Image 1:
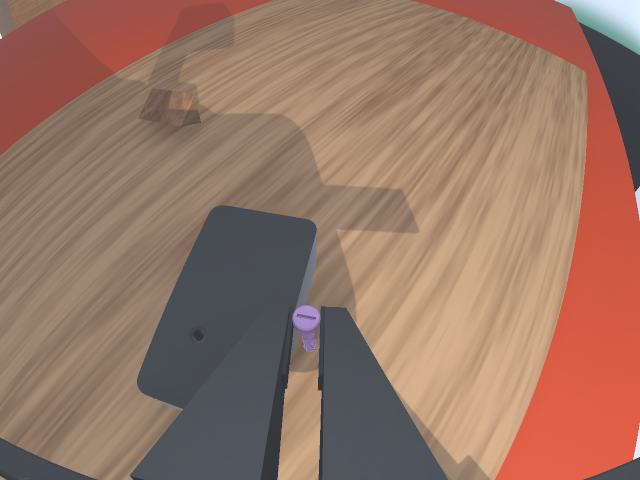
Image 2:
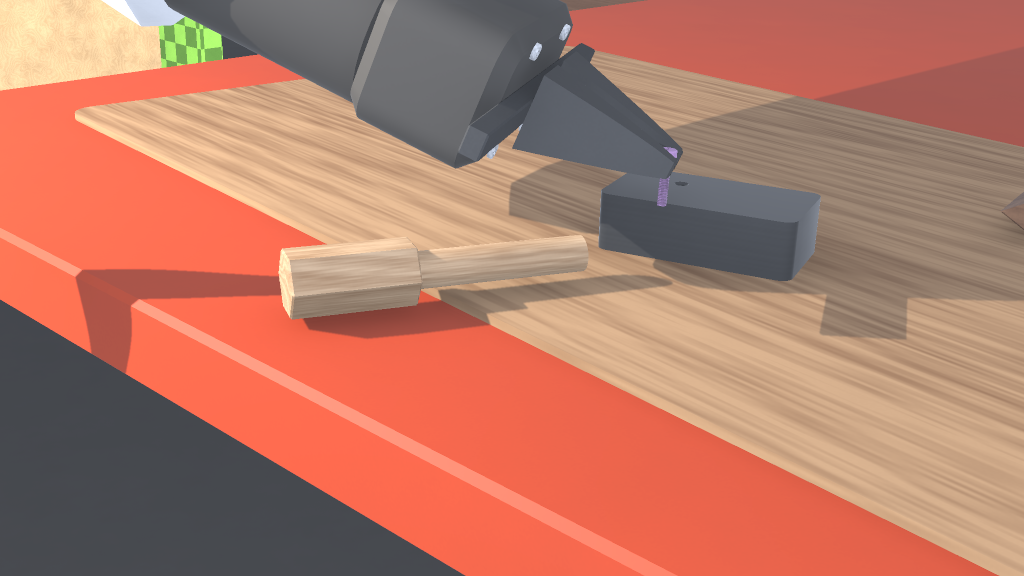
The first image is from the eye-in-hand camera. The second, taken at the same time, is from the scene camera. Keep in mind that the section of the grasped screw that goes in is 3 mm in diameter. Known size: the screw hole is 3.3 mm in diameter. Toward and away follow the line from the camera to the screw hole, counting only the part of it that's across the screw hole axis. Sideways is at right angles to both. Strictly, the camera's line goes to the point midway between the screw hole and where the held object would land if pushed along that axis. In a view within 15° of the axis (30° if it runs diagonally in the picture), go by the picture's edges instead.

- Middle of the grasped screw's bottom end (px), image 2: (661, 205)
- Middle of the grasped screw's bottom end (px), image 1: (309, 346)
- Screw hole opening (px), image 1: (197, 334)
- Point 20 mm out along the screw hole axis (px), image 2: (686, 122)

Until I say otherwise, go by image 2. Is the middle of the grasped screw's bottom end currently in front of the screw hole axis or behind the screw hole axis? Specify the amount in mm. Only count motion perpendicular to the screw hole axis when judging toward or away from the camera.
In front, 29 mm

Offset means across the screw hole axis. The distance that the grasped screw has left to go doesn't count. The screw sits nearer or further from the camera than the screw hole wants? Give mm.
Nearer, 29 mm.
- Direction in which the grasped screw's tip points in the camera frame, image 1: [0.01, 0.61, 0.79]
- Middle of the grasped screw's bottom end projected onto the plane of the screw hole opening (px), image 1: (309, 348)
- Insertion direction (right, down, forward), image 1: [-0.01, 0.58, 0.81]
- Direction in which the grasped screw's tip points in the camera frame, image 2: [-0.07, 0.94, 0.34]
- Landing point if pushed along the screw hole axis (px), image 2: (661, 208)
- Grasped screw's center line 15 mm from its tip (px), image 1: (306, 321)
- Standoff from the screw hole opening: 1 mm

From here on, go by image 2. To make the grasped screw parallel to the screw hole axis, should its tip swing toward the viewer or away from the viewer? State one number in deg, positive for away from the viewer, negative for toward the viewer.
+1.5
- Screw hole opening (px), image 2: (681, 183)

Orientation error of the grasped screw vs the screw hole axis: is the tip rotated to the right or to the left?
Left

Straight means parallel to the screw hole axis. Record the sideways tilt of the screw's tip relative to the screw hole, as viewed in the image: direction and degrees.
Left, 2.2°
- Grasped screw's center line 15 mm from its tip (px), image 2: (667, 156)

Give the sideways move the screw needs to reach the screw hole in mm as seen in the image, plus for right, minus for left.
+6 mm

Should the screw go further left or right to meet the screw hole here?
right
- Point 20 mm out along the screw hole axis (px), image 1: (170, 300)

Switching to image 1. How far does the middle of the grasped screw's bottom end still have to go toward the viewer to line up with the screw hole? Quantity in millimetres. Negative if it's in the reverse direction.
-16

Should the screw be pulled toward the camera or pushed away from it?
pushed
